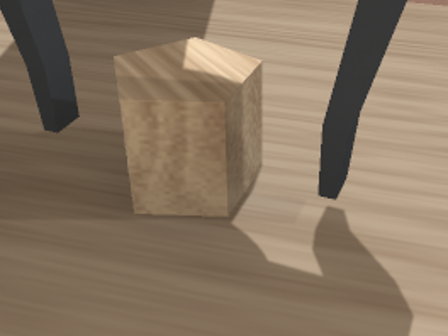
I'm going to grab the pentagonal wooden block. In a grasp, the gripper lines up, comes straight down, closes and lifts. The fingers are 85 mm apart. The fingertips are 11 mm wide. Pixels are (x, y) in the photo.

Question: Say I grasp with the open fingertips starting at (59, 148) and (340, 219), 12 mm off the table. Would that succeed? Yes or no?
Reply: No
